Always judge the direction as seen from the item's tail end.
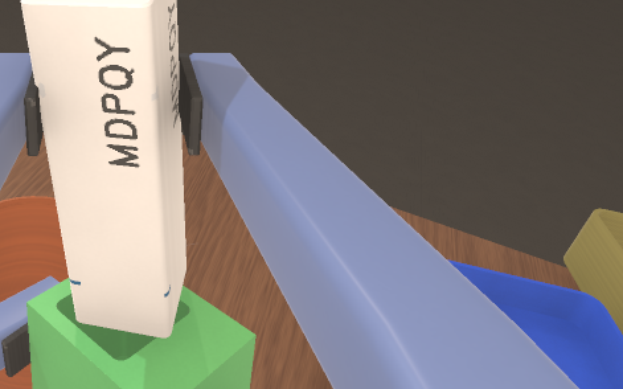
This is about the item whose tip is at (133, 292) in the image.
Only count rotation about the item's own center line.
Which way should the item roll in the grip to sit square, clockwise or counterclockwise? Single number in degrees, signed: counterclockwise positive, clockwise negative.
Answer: 16.0
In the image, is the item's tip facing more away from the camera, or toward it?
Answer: away
